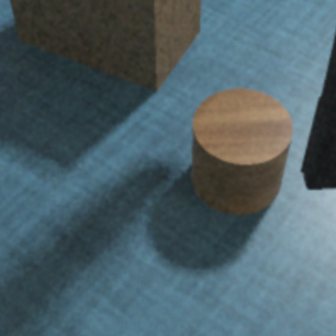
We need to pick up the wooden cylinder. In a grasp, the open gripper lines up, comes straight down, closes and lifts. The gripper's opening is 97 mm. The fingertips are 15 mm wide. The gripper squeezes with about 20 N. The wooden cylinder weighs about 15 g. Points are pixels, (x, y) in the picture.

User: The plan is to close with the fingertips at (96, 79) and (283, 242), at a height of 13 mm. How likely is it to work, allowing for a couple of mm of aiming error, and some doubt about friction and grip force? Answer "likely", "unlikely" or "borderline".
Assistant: borderline
